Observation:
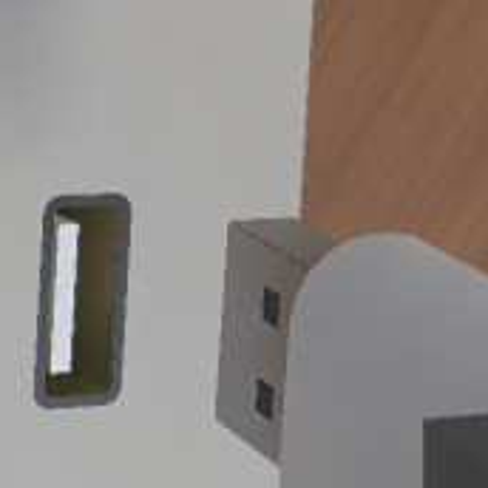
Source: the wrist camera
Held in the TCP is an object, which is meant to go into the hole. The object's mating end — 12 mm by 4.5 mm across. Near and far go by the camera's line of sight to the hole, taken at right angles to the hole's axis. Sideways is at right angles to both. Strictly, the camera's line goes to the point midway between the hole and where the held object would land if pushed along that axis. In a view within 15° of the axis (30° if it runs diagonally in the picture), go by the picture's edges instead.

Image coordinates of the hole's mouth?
[82, 301]
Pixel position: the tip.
[254, 318]
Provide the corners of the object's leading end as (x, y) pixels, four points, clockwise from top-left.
[226, 219], [295, 215], [281, 414], [212, 420]
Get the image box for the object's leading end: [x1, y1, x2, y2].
[212, 215, 295, 420]
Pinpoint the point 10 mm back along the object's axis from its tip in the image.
[343, 376]
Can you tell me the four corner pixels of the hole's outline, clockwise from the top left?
[54, 207], [121, 204], [110, 393], [43, 397]
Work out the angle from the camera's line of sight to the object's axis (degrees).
34
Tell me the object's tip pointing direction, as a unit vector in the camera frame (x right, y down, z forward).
[-0.31, -0.14, 0.94]
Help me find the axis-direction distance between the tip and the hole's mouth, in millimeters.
17
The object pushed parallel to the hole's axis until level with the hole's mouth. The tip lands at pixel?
[114, 250]
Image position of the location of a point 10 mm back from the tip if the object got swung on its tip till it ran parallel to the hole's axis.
[353, 366]
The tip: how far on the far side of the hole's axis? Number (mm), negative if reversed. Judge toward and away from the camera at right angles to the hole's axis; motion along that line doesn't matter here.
0
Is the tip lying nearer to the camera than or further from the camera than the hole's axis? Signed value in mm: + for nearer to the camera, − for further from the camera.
0
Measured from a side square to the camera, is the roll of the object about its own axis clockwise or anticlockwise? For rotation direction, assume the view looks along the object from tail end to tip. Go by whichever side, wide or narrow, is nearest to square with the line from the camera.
anticlockwise
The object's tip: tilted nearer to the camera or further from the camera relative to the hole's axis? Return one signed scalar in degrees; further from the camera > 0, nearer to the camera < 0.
1
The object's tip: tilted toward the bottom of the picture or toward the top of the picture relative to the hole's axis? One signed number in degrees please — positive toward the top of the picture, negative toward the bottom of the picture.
4
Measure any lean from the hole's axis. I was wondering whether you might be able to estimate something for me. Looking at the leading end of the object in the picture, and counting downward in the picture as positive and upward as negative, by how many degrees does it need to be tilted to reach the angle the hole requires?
+4°
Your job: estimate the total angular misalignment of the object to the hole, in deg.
4
